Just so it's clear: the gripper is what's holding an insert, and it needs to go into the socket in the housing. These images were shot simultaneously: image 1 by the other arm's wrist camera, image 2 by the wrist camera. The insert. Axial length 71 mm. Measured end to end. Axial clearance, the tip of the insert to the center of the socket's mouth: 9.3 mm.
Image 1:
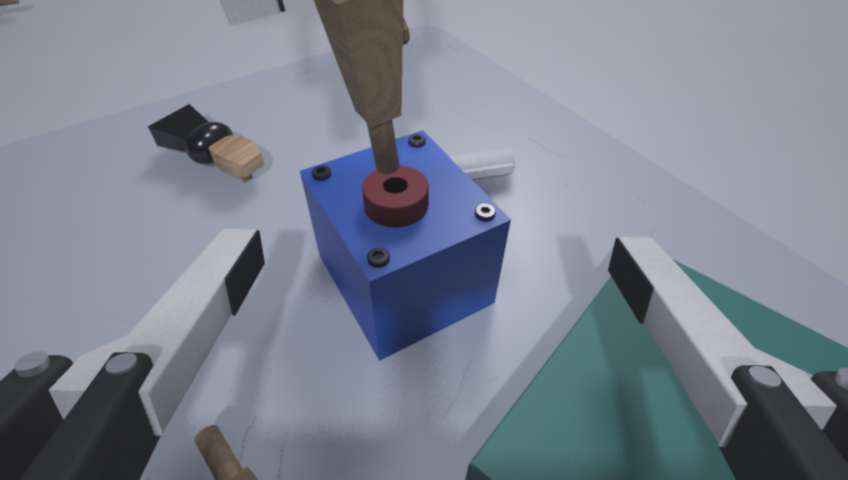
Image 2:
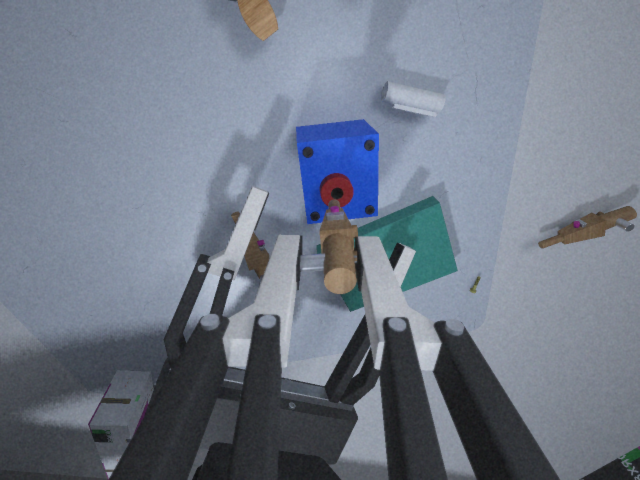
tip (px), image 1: (388, 167)
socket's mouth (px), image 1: (395, 185)
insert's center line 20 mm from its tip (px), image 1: (375, 100)
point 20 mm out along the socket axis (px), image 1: (392, 125)
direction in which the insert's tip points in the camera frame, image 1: [0.09, 0.68, 0.73]
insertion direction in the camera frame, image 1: [-0.01, 0.68, 0.74]
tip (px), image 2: (334, 204)
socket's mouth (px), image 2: (337, 193)
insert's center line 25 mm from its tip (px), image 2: (335, 224)
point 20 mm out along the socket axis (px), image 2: (341, 208)
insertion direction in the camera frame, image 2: [-0.08, -0.53, 0.85]
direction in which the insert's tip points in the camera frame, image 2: [0.01, -0.49, 0.87]
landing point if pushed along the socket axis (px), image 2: (332, 197)
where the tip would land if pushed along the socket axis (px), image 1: (389, 193)
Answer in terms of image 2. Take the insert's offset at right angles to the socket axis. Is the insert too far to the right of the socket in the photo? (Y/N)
N
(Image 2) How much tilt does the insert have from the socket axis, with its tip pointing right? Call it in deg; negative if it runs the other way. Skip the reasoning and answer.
4
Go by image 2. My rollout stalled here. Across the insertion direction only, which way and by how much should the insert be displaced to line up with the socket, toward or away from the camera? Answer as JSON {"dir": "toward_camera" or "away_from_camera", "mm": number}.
{"dir": "toward_camera", "mm": 1.7}
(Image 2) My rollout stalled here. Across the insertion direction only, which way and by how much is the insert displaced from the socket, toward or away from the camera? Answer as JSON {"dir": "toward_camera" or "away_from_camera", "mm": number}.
{"dir": "away_from_camera", "mm": 1.7}
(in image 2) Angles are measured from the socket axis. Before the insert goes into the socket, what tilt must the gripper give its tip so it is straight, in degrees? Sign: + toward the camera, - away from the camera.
+4°
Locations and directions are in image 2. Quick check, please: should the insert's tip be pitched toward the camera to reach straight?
Yes
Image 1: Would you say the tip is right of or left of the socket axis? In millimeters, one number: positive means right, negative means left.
-1.8
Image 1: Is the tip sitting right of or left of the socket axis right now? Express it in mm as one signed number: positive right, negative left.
-1.8
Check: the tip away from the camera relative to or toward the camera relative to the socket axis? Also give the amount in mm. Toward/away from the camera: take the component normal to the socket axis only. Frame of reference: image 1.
3.4 mm toward
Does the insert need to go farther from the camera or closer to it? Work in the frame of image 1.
Farther from the camera, by 3.4 mm.
